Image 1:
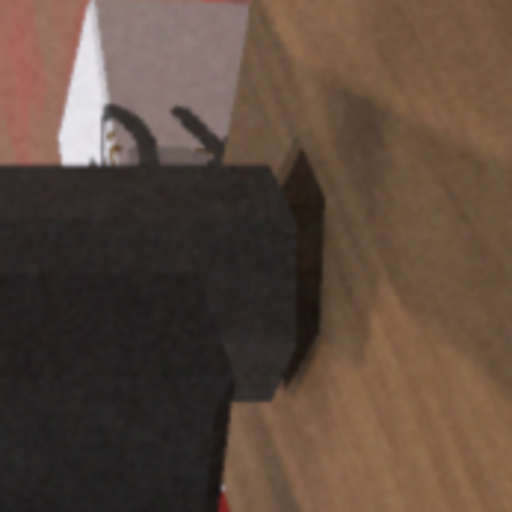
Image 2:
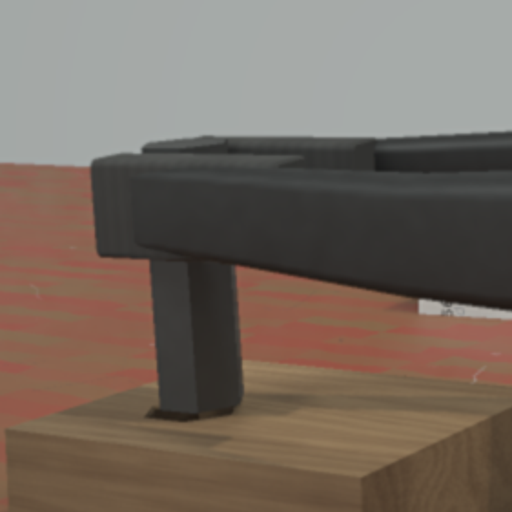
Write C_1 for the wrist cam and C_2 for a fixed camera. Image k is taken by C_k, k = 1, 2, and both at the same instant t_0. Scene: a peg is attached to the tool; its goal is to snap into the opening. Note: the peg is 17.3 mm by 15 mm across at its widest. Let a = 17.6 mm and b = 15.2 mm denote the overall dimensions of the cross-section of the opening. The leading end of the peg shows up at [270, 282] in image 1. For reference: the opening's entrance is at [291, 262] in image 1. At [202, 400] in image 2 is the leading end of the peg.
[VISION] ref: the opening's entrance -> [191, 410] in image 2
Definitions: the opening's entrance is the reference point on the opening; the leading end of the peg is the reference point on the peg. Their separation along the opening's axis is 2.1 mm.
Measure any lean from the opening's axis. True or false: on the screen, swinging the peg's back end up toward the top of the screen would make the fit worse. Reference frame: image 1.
False

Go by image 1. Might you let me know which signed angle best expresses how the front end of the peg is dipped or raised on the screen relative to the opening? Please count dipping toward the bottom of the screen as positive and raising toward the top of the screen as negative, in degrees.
-2°

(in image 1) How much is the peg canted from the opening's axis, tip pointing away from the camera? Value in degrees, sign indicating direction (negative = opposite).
-2

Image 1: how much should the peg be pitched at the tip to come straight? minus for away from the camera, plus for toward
-2°

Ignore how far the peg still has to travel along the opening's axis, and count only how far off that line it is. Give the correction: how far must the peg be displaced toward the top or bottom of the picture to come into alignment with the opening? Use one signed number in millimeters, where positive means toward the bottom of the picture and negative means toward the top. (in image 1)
-2 mm

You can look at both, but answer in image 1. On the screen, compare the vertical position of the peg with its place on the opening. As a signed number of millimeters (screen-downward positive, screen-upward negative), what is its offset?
+2 mm

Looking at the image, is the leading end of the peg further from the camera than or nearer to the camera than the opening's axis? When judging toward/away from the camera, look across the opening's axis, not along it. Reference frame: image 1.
Nearer

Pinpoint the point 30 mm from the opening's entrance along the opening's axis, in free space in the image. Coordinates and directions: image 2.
[185, 253]

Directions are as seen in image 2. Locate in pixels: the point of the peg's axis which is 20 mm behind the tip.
[195, 296]

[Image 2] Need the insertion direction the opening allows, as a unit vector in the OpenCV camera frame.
[0.02, 1.00, 0.08]

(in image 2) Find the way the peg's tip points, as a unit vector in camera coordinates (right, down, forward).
[0.05, 0.99, 0.11]

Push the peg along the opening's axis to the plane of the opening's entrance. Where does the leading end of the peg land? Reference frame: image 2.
[203, 411]

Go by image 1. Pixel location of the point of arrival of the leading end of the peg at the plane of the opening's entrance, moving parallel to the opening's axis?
[299, 283]
